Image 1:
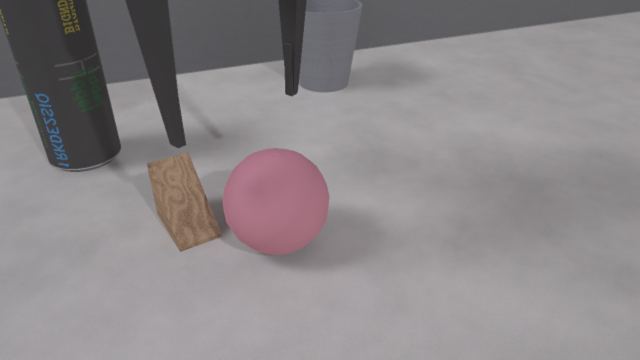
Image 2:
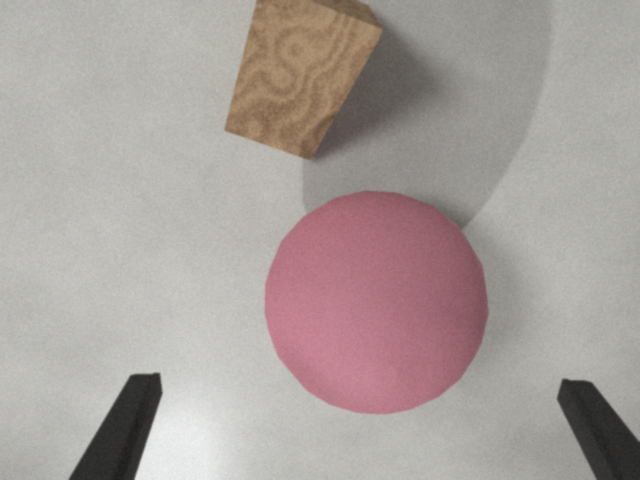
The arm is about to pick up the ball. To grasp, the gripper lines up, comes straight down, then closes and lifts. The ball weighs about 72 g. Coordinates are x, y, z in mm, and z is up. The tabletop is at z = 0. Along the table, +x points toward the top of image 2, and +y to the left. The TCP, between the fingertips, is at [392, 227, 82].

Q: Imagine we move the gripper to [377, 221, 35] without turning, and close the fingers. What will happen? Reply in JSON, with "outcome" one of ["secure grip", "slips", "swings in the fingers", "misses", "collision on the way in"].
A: {"outcome": "secure grip"}

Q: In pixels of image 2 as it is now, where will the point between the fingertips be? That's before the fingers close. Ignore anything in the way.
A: [371, 308]
